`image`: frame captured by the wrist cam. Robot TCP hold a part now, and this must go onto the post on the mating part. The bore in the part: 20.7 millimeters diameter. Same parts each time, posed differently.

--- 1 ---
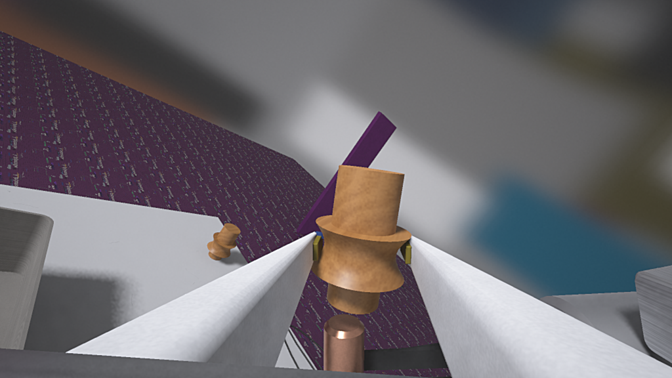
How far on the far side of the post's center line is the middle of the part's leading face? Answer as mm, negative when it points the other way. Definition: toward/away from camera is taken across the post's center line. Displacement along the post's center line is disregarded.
0.0

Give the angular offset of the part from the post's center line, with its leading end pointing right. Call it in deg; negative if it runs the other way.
-7.2

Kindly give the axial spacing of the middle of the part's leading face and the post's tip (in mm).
10.9 mm

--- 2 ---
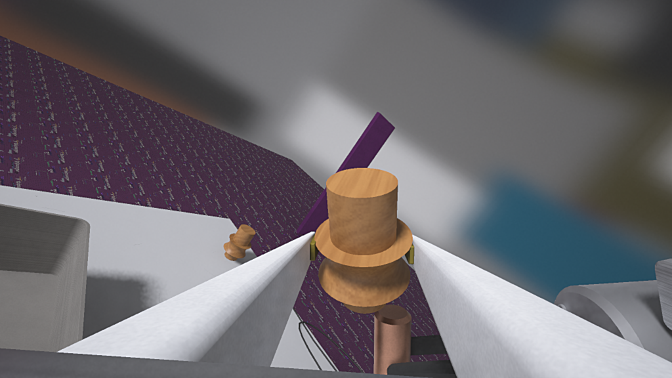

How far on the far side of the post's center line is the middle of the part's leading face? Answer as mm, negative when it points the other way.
-9.7

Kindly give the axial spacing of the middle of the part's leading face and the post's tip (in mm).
13.1 mm

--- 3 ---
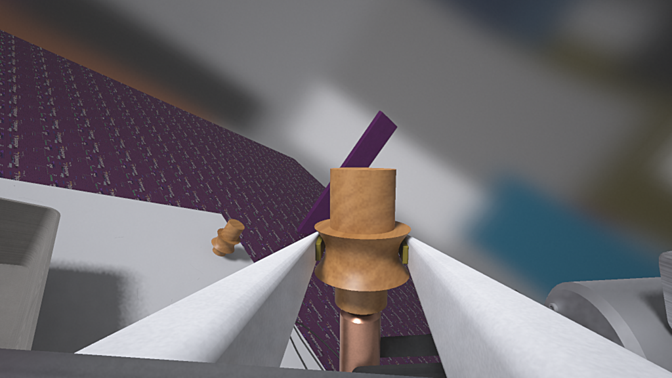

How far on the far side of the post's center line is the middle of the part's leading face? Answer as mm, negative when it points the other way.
-0.2

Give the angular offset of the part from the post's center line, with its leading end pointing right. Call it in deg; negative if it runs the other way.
-0.1

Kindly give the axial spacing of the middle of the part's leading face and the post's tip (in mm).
3.4 mm

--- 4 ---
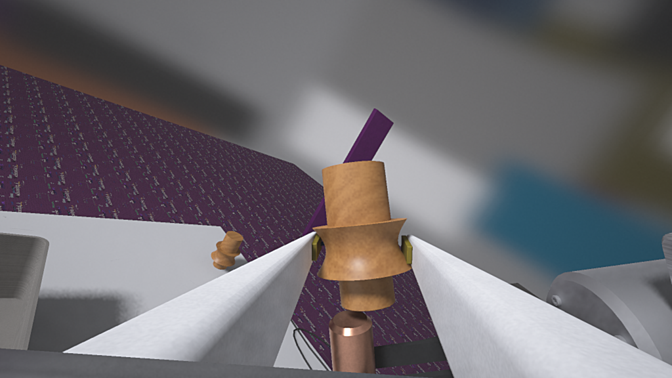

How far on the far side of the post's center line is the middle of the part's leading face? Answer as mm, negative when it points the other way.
3.7

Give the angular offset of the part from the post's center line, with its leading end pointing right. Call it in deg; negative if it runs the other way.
1.9

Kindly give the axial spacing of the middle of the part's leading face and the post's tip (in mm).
5.1 mm

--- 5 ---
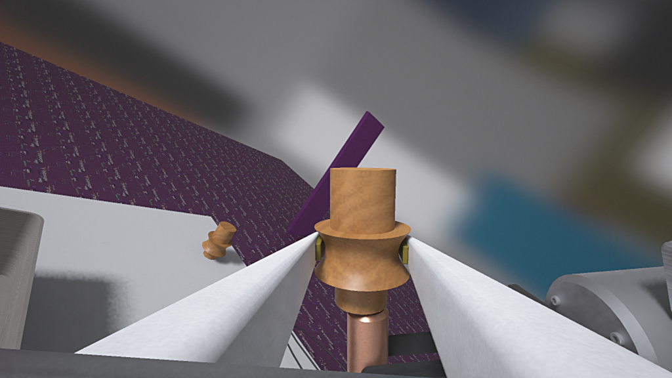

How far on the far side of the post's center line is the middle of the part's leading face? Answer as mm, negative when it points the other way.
1.3

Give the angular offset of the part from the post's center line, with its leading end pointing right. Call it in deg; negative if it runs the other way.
-0.8

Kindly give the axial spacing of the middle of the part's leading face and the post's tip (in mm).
1.8 mm
